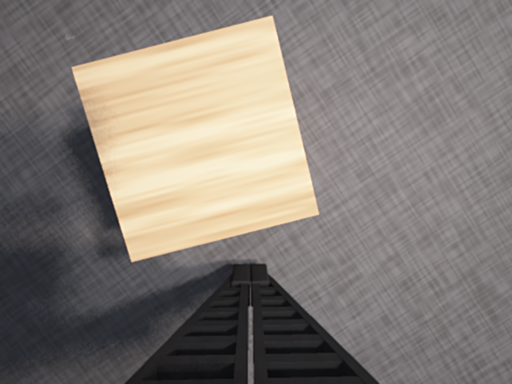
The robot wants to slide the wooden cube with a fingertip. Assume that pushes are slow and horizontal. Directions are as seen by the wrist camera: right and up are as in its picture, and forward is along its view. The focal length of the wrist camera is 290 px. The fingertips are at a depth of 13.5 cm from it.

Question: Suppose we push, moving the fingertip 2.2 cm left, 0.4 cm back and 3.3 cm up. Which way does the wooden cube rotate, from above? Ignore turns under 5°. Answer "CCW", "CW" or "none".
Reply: CW

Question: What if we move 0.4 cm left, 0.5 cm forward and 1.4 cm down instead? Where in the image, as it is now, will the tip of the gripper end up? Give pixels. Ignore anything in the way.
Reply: (242, 299)

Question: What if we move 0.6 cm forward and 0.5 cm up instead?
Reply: (250, 260)

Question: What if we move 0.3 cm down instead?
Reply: (250, 280)
